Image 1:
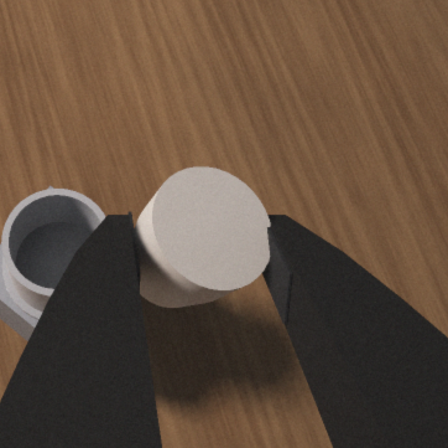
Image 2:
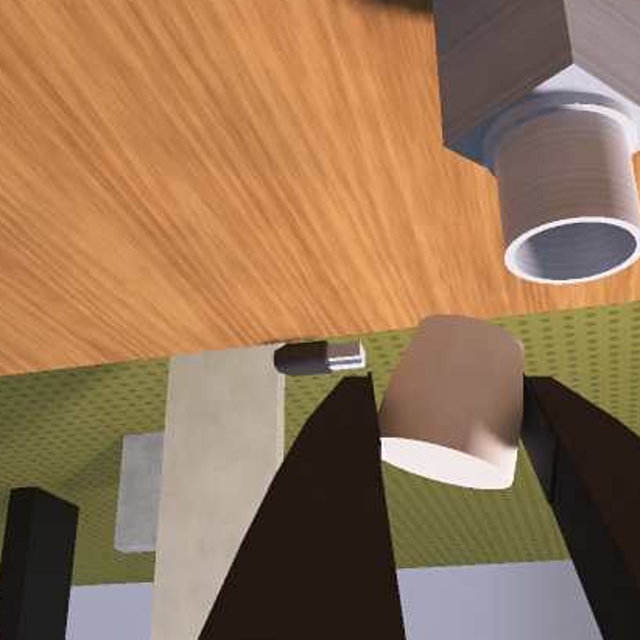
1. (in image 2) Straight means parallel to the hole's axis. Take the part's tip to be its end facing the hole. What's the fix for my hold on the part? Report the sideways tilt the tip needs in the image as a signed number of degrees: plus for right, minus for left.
-17°
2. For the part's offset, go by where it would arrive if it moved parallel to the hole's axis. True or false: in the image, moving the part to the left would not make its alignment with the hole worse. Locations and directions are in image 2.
False
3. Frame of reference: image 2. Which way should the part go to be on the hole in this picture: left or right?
right
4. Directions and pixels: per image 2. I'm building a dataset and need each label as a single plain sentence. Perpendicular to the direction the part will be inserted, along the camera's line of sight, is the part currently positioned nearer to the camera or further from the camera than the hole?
It is positioned nearer to the camera.
